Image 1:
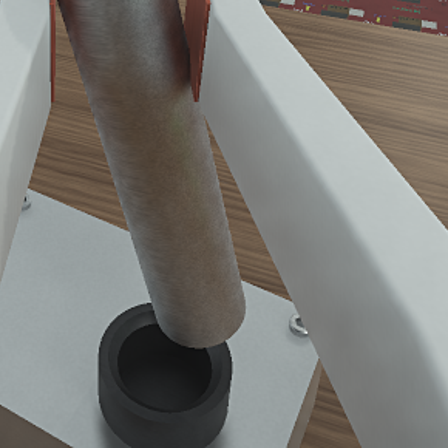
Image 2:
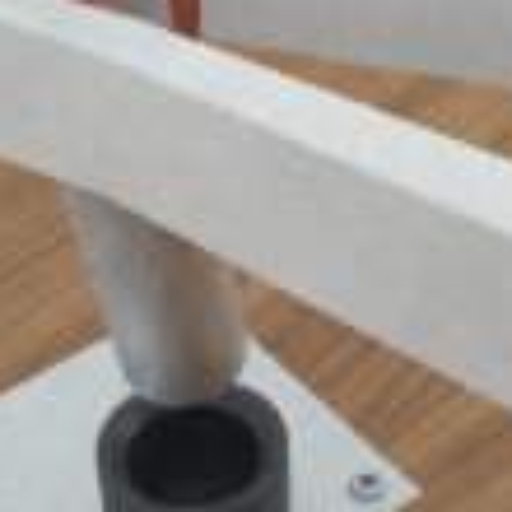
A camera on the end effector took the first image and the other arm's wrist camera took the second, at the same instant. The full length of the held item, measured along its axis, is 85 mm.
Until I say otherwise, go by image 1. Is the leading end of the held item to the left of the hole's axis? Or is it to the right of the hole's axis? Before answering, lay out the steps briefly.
Leading end at (200, 307), hole at (164, 358)
Gap along the axis ≈ 10.6 mm
Pushed straight in, it lands at (197, 342)
Its miss has a component of 31.1 px right
Scale that way ≈ 5.08 px/mm
Offset = 31.1 / 5.08 = 6.1 mm
Answer: Right
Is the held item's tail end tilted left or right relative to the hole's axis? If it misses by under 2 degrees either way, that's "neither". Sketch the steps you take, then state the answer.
Leading end at (200, 307)
50 mm back along its center line: (148, 113)
If it were straight, that would be at (218, 105)
The difference has a component of 69.3 px left
At about 6.14 px/mm, that's 69.3 / 6.14 = 11.3 mm
Its tail end leans asin(11.3 / 50) = 13° that way, so its leading end points right
Answer: Left
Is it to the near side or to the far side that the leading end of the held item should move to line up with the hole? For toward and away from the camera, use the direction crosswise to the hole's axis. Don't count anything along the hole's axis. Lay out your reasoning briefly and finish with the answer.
Image 1: leading end at (200, 307), hole at (164, 358)
Image 2: leading end at (183, 350), hole at (192, 445)
Let g be the gap along the axis, d the offset away from image 1's camera, and s the offset to the right in image 1
s ≈ 6.1 mm
In image 1 it looks 9.9 mm out along the axis: 0.58 g + 0.82 d - 0.02 s = 9.9
In image 2 it looks 0.0 mm across the axis (right is positive): -0.79 d + 0.61 s = 0.0
Solving: g = 10.6 mm, d = 4.7 mm
Answer: Near side
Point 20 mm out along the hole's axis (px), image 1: (168, 290)
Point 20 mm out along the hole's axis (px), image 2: (183, 341)
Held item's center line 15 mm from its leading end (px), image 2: (166, 288)
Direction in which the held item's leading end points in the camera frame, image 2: [0.07, 0.55, 0.84]
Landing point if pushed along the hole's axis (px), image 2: (188, 404)
